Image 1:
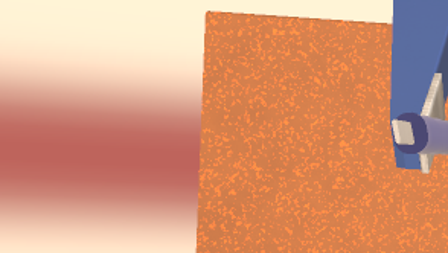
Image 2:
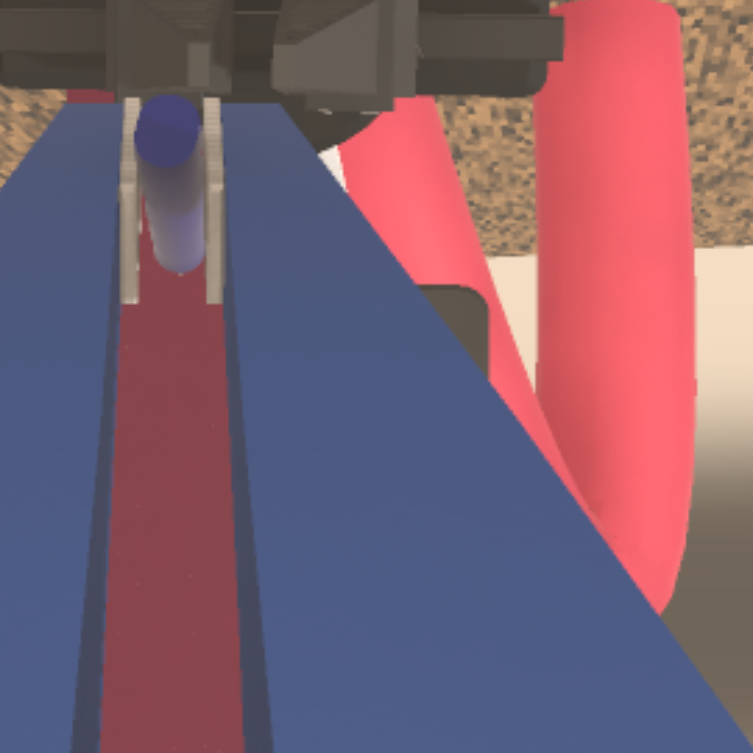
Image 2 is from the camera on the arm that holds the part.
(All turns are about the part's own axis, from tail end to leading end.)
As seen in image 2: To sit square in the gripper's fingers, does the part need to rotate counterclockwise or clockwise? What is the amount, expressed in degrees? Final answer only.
Counterclockwise, 14°
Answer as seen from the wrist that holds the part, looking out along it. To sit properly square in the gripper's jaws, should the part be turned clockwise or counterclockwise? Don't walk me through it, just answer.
Counterclockwise
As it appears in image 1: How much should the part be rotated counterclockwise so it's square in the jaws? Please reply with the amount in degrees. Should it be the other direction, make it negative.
-14
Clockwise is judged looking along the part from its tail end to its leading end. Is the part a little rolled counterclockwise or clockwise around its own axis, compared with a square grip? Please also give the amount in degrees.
Clockwise, 14°
